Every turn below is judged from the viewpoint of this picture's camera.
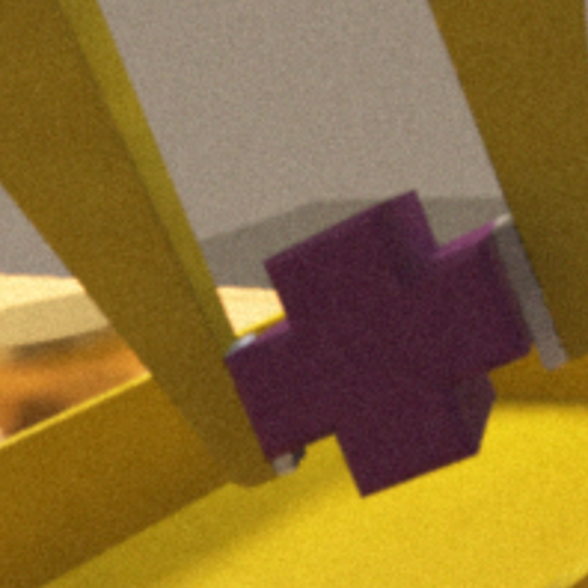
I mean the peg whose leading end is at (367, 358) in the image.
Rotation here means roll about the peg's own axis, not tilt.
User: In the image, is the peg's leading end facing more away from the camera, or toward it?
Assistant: Toward
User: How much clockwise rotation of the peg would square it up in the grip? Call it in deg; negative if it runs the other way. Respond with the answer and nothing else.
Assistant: 0
